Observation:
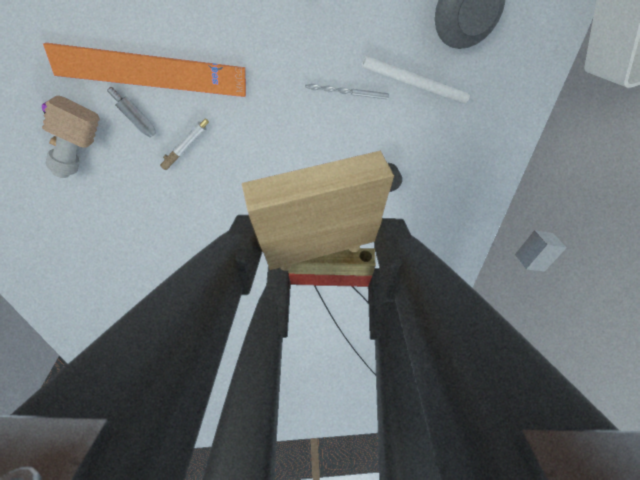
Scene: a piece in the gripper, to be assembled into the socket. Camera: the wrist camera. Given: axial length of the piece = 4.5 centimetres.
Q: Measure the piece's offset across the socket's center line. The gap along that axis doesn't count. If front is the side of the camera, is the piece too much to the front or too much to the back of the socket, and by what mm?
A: Too much to the front, 2.4 mm.
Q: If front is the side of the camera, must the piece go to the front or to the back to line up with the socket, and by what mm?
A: To the back, 2.4 mm.
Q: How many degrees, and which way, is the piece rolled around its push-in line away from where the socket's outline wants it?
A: 17° counterclockwise.
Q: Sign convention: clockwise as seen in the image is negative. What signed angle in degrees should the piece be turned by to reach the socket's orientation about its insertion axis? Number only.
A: -17
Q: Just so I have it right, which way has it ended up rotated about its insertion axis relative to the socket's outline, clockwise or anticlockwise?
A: Anticlockwise
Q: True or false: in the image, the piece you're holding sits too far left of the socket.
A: True
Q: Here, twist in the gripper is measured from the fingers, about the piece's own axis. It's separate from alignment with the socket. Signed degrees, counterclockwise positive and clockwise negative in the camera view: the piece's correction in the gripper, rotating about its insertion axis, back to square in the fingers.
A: -17°
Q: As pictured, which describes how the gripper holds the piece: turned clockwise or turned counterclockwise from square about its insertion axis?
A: It's held turned counterclockwise from square.
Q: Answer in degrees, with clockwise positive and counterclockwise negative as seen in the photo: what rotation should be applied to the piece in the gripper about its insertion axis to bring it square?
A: +17°
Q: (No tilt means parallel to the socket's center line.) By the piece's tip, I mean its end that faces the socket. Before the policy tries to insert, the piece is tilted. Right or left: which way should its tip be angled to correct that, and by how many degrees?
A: Left, 2 degrees
